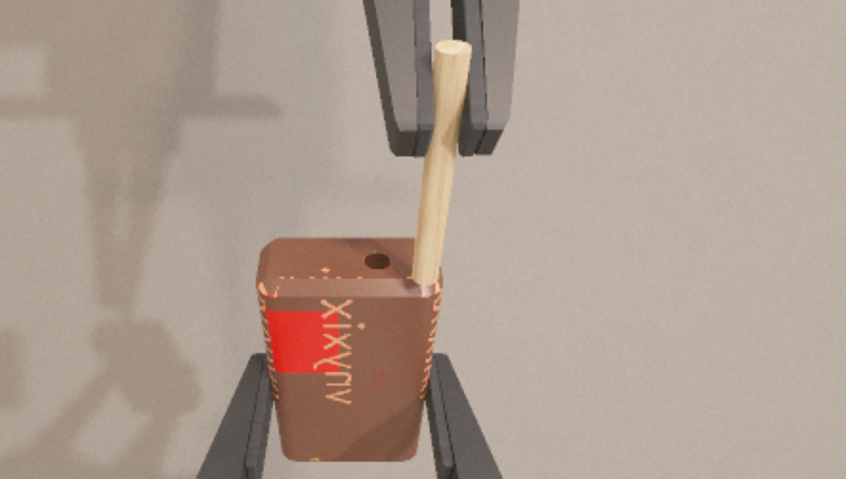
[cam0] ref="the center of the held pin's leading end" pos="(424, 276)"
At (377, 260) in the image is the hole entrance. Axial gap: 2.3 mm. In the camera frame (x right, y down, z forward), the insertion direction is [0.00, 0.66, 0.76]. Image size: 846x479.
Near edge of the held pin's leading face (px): (424, 285)
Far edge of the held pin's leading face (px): (425, 268)
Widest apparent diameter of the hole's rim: 26 px
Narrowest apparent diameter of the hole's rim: 17 px
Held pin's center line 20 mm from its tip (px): (439, 161)
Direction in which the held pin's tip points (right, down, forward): [0.00, 0.66, 0.76]
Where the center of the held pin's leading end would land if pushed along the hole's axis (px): (423, 287)
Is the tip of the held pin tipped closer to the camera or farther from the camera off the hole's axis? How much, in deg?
0 degrees
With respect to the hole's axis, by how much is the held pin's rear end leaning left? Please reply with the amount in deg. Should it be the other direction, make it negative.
0
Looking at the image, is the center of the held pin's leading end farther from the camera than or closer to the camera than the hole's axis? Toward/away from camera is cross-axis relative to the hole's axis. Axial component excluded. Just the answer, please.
Closer
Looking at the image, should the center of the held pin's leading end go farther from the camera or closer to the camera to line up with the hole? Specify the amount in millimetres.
6.3 mm farther
